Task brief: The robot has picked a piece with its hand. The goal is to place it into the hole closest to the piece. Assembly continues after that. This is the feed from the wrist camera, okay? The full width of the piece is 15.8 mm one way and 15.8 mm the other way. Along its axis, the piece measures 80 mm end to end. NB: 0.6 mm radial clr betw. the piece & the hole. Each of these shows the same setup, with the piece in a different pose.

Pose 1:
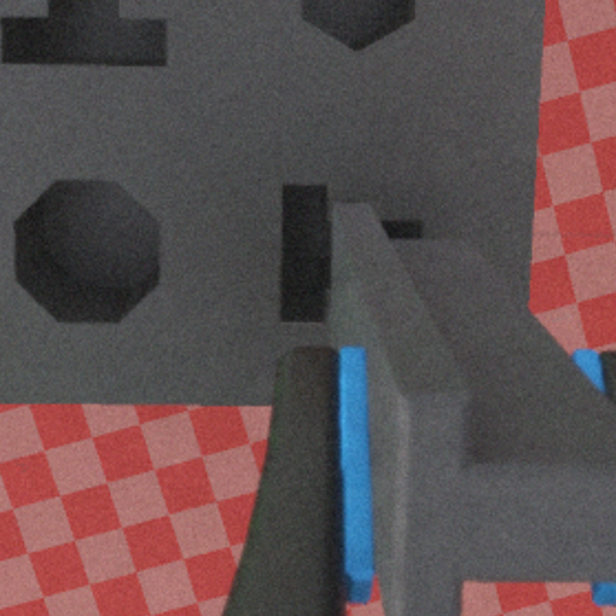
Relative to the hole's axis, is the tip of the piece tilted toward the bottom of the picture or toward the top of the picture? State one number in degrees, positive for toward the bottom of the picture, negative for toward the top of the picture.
0
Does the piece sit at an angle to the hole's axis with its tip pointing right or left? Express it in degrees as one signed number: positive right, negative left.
0
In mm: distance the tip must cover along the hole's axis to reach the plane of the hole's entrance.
Hard to tell from nearly end-on: about 4 to 22 mm. A look from the side would help.

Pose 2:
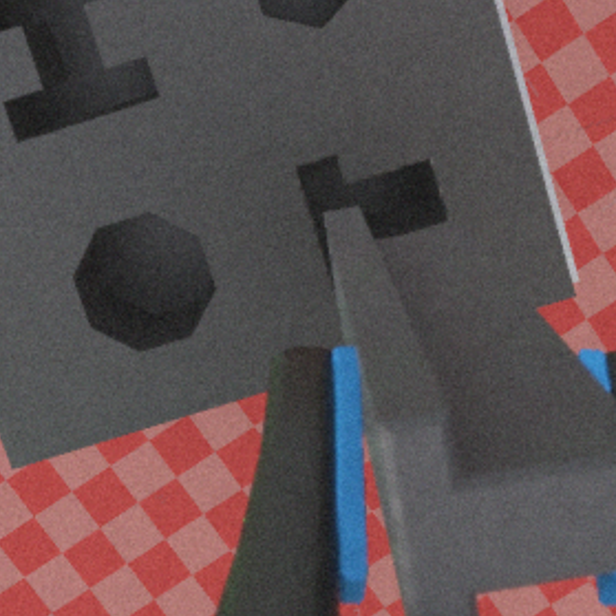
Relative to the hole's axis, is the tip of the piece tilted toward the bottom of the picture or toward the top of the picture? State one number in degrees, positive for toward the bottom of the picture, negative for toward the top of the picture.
0
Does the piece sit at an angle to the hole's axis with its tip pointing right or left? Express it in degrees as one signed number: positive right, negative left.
0
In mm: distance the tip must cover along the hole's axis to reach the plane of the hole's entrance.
Hard to tell from nearly end-on: about 17 to 36 mm. A look from the side would help.

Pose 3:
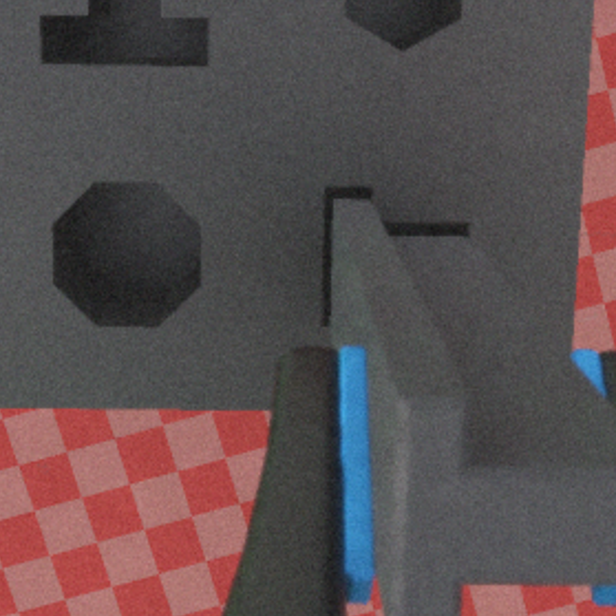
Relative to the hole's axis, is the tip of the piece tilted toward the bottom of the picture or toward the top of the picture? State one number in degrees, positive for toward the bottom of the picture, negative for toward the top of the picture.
0
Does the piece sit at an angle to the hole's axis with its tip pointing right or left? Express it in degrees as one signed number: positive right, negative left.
0
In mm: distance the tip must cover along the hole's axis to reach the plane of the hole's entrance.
Hard to tell from nearly end-on: about 1 to 19 mm. A look from the side would help.

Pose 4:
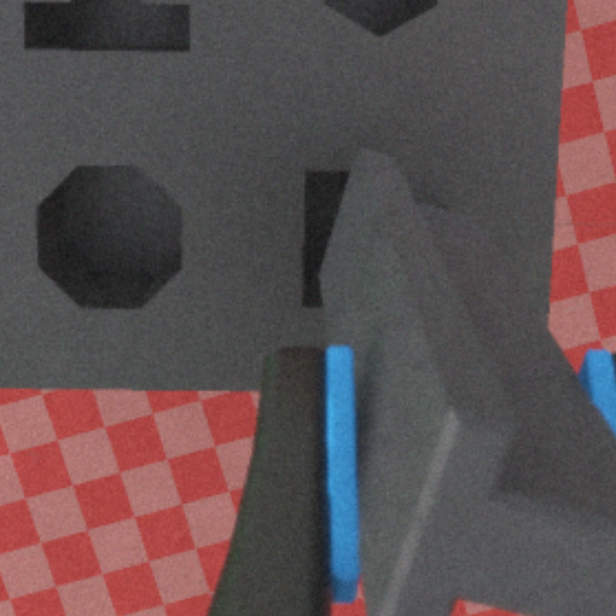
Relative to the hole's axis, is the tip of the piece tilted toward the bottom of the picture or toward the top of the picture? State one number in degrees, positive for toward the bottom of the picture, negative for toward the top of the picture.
-5
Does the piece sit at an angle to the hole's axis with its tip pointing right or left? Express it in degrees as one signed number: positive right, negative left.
0
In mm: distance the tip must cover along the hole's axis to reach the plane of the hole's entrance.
Hard to tell from nearly end-on: about 5 to 22 mm. A look from the side would help.

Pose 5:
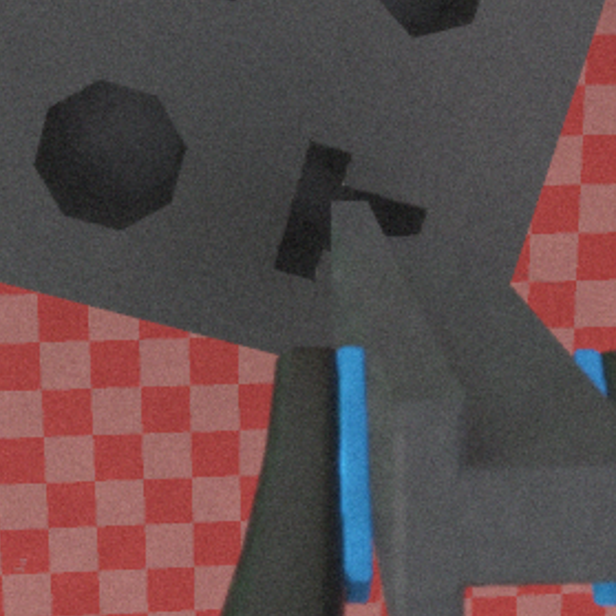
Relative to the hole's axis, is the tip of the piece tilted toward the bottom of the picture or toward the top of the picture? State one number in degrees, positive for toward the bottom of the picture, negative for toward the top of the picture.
+1
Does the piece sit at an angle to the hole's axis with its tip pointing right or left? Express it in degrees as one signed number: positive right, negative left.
+4
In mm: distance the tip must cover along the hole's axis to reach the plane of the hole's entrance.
Hard to tell from nearly end-on: about 13 to 31 mm. A look from the side would help.

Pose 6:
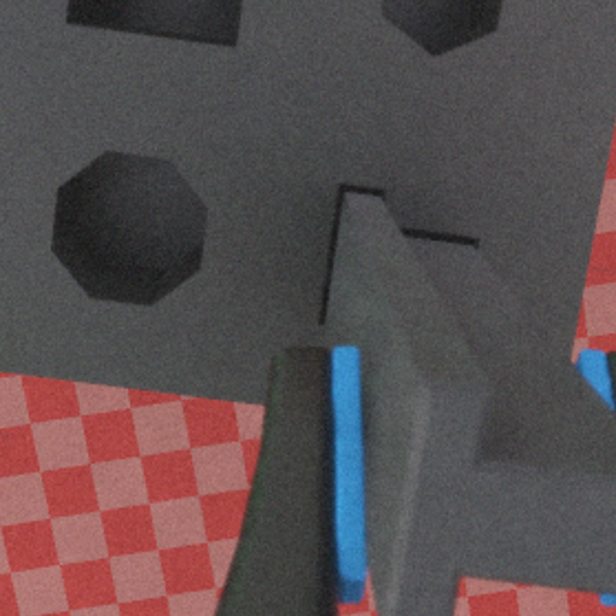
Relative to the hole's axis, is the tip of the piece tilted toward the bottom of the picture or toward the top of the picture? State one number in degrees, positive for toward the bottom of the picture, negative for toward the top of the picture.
0
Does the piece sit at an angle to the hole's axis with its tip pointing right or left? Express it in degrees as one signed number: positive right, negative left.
0
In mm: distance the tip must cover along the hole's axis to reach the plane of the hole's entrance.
Hard to tell from nearly end-on: about 0 to 15 mm. A look from the side would help.
